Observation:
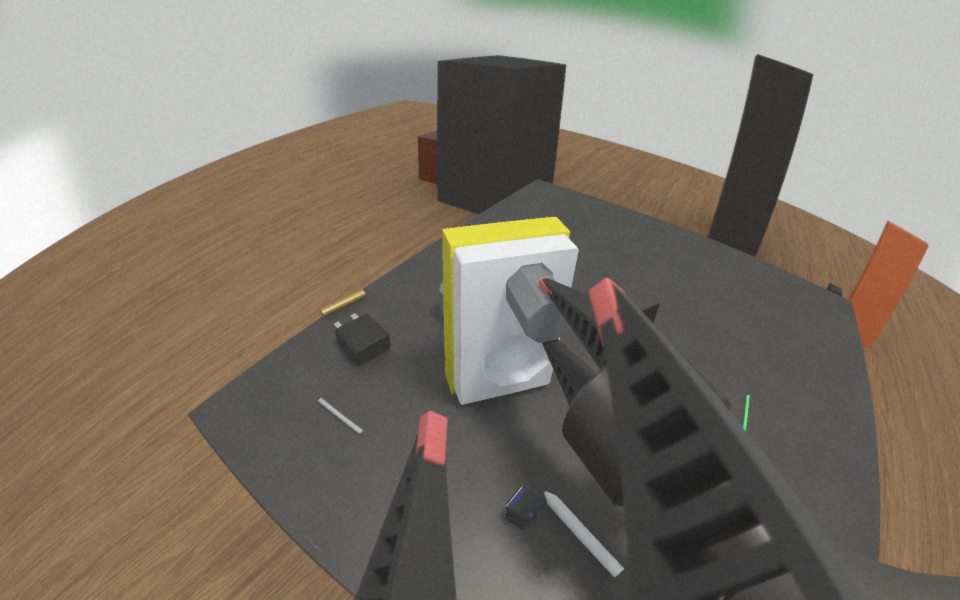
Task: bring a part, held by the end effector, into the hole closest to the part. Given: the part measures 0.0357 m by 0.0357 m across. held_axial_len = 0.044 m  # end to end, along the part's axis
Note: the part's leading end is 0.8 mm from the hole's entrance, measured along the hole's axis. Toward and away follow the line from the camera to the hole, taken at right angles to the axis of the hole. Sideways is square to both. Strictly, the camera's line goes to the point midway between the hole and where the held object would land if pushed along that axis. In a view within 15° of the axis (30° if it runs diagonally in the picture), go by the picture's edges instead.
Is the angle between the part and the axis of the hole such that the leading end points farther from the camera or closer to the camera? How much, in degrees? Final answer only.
2 deg farther
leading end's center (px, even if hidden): (528, 285)
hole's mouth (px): (529, 284)
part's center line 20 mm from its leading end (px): (538, 301)
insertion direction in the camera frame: [-0.30, -0.60, 0.74]
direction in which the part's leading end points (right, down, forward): [-0.28, -0.59, 0.76]
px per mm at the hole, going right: 1.3
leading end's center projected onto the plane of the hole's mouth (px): (527, 285)
